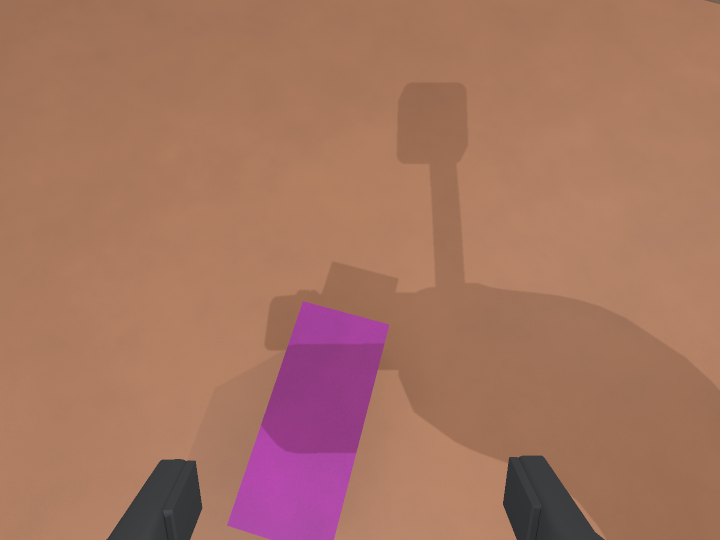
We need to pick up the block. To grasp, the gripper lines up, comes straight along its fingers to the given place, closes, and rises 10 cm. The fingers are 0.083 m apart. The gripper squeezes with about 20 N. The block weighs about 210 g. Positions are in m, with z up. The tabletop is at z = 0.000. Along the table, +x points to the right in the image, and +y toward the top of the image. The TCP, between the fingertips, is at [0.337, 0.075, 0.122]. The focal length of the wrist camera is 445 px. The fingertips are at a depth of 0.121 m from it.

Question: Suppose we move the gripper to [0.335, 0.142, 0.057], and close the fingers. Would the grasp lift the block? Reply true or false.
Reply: true
